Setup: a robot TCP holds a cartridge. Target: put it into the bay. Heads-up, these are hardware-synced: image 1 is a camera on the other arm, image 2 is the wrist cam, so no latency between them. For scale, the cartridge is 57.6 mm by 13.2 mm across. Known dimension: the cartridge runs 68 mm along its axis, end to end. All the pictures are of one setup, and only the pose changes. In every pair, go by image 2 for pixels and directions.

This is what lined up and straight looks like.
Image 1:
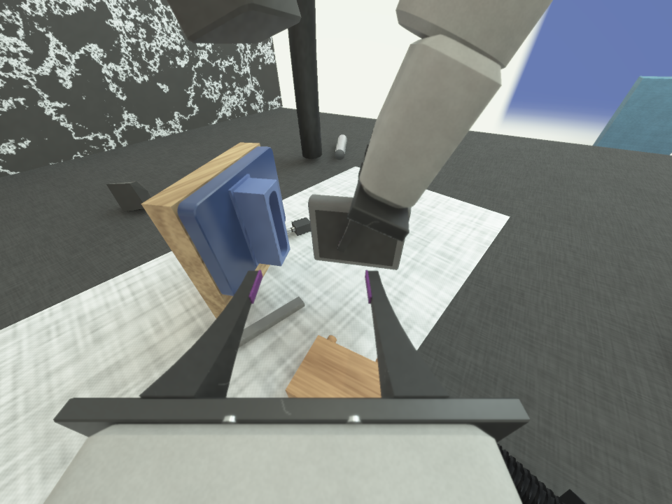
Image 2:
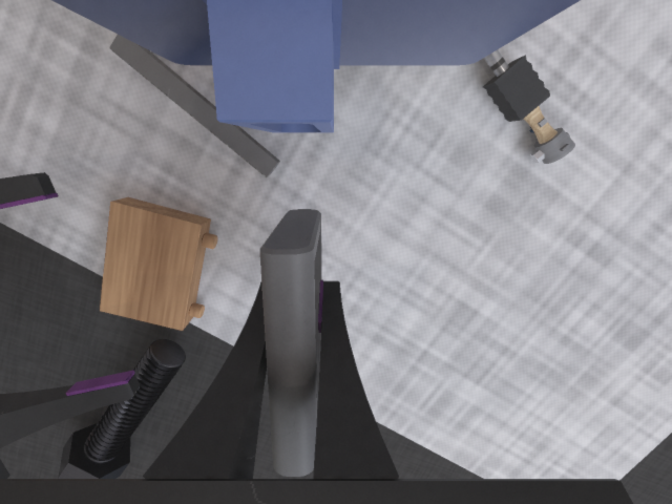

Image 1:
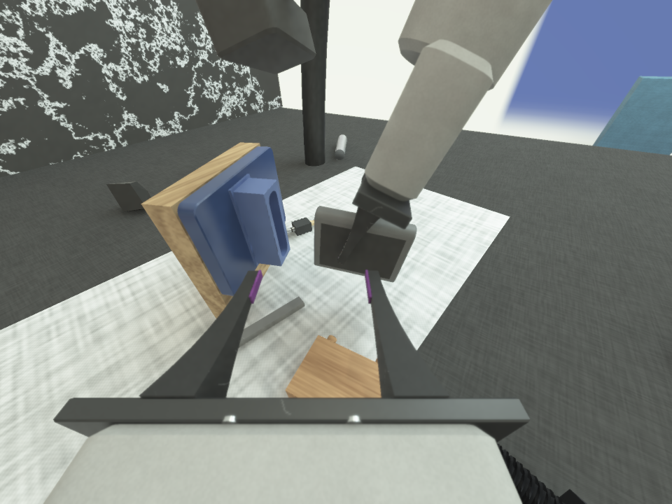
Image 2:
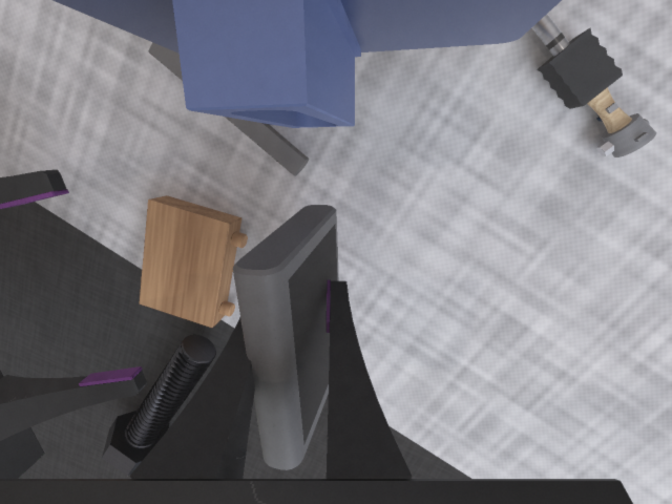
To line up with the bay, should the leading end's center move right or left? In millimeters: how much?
Right, 2 mm

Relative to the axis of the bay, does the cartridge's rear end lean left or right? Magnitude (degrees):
Right, 1.6°

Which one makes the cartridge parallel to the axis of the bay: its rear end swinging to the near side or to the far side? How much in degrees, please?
Near side, 6.9°

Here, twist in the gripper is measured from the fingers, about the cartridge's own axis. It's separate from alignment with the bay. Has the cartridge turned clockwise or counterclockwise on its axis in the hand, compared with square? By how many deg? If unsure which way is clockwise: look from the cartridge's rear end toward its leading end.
Counterclockwise, 15.2°

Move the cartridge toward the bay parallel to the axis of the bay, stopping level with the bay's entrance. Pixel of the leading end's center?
[288, 122]

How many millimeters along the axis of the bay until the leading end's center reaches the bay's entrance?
30 mm

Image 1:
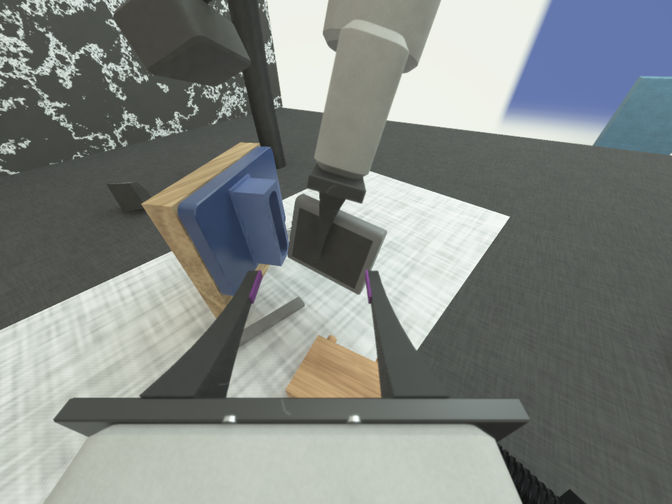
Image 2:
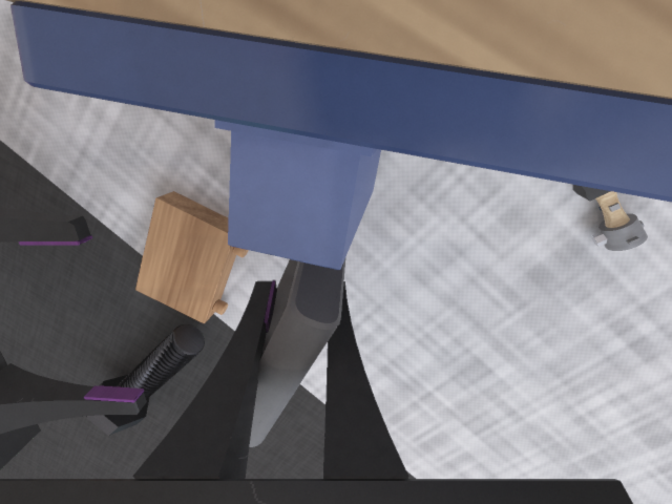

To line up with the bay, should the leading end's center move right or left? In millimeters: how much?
Left, 3 mm

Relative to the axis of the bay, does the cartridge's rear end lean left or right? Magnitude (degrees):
Left, 15.1°

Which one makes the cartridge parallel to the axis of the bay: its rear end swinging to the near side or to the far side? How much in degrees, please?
Near side, 13.2°

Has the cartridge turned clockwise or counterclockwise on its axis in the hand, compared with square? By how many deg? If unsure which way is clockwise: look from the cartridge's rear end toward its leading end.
Counterclockwise, 4.5°

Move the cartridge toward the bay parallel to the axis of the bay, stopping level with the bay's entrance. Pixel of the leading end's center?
[332, 211]

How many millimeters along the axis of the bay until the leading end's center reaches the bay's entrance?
12 mm

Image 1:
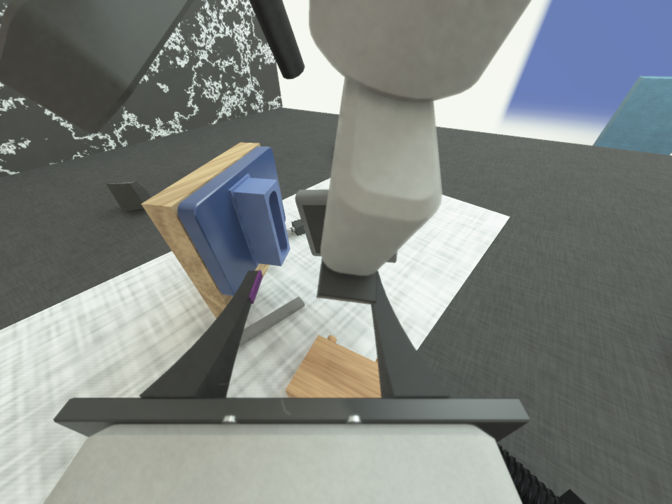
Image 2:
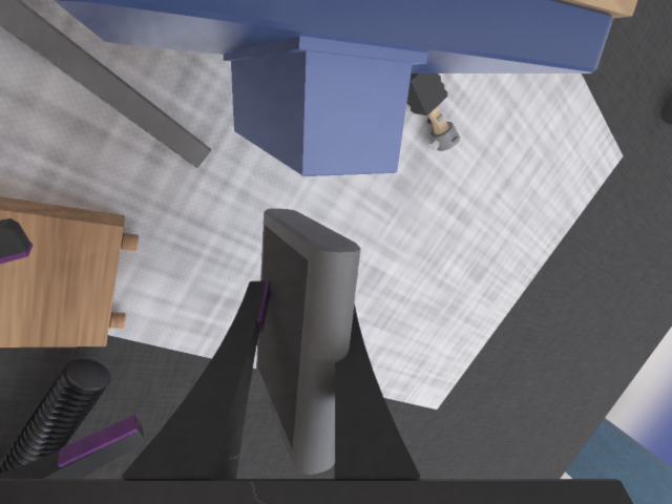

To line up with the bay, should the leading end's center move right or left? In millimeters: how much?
Left, 2 mm

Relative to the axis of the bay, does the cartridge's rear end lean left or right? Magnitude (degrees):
Left, 2.6°

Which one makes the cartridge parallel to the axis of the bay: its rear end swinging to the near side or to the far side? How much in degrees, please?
Far side, 9.5°

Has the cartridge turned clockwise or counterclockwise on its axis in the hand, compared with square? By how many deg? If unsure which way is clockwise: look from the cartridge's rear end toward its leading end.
Clockwise, 24.9°

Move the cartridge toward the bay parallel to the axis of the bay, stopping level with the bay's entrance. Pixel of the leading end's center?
[306, 149]

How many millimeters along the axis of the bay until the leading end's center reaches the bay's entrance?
22 mm

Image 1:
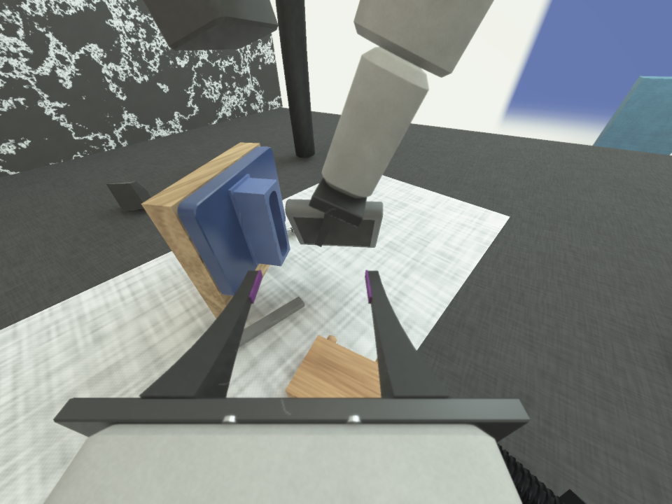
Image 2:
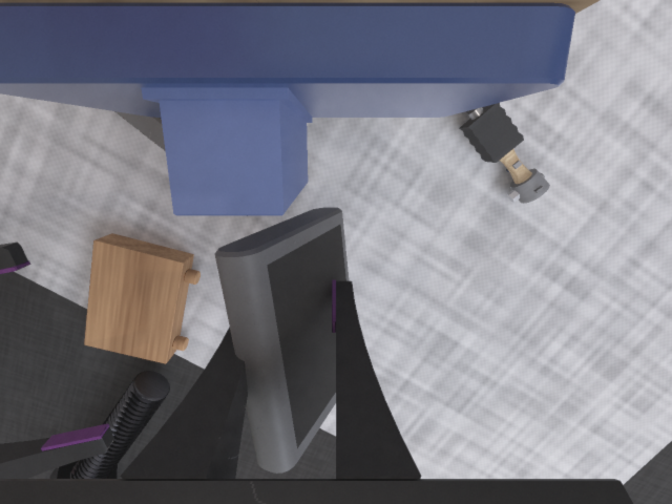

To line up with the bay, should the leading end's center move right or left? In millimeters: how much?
Left, 8 mm

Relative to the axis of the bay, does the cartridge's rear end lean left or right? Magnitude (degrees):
Right, 5.8°

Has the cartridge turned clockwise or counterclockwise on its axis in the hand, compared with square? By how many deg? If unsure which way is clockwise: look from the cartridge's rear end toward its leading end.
Counterclockwise, 25.5°

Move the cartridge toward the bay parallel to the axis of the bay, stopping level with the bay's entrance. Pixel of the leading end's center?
[288, 193]

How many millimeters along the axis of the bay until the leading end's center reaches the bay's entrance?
10 mm
